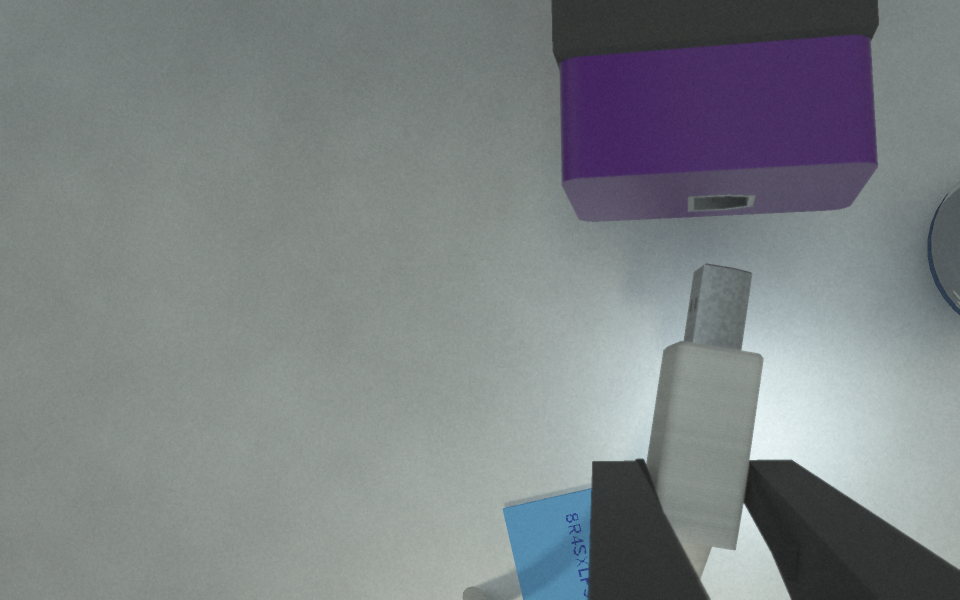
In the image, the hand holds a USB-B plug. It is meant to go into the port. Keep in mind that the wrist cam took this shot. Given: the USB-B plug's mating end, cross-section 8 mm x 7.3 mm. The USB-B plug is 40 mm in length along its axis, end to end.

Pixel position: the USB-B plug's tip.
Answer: (723, 270)
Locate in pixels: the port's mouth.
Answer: (720, 202)
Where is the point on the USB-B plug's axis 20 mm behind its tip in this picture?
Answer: (704, 404)
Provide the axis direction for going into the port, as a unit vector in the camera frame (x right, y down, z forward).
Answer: [-0.01, -0.99, 0.12]
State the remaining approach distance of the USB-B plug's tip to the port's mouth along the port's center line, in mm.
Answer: 10.3 mm
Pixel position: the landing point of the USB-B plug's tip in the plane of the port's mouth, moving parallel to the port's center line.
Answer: (720, 202)
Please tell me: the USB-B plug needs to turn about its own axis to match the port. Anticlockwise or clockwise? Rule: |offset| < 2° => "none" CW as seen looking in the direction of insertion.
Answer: Anticlockwise
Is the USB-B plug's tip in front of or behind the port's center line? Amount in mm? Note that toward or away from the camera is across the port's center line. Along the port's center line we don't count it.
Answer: 0.1 mm behind
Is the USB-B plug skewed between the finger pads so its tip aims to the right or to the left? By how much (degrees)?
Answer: 10.0° right
